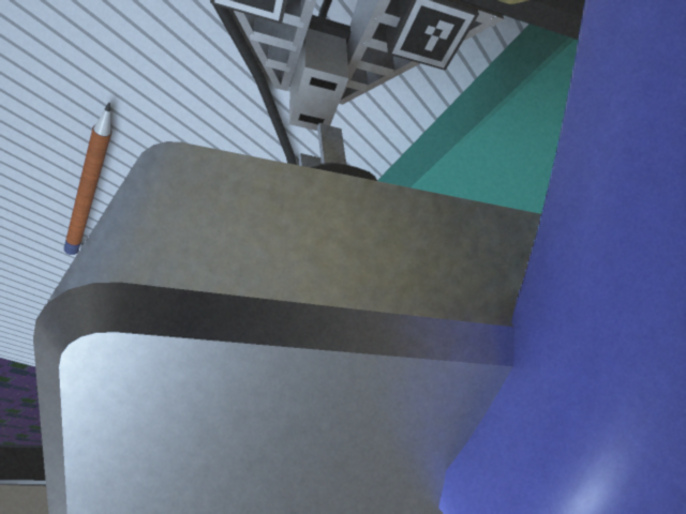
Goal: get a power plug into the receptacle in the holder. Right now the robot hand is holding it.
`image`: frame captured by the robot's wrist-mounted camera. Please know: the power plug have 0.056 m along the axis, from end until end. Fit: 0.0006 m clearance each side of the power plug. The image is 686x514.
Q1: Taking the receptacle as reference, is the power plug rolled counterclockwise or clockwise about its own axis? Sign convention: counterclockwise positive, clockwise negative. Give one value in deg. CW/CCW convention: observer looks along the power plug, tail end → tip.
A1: -8

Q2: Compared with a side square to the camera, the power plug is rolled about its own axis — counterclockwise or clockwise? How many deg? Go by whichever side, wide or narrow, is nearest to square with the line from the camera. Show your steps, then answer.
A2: Across its tip, its midline runs from x=308, y=139 to x=329, y=144
Square to the camera, that would run from x=307, y=143 to x=330, y=140
So it's rolled about 29° clockwise
=> 29 deg clockwise

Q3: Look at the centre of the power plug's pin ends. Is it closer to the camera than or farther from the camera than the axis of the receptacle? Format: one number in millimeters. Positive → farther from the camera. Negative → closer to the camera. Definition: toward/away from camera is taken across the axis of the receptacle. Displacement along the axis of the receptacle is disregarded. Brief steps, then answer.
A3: Tip at x=319, y=141, receptacle at x=317, y=102
Gap along the axis ≈ 13.9 mm
Pushed straight in, it lands at x=318, y=107
Its miss has a component of 4.6 px farther from the camera
Scale that way ≈ 2.89 px/mm
Offset = 4.6 / 2.89 = 1.6 mm
=> 1.6

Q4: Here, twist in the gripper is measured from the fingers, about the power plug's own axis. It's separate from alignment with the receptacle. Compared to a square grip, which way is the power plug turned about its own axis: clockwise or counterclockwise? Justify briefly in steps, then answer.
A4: Across its tip, its midline runs from x=308, y=139 to x=329, y=144
Square in the fingers, that would run from x=307, y=142 to x=330, y=140
So it's rolled about 26° clockwise
=> clockwise

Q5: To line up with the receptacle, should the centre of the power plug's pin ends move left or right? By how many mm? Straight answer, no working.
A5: 0.5 mm left

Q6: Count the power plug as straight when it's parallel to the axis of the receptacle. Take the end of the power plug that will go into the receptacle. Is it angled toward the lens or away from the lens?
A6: Toward the lens

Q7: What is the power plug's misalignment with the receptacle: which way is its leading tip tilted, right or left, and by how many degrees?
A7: Left, 5 degrees

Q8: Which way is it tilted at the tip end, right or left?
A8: left

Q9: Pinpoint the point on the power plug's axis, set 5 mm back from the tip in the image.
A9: x=320, y=156

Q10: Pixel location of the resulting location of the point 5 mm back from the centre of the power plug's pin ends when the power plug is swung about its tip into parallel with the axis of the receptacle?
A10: x=319, y=155

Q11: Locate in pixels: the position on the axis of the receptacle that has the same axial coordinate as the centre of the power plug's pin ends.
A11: x=317, y=137
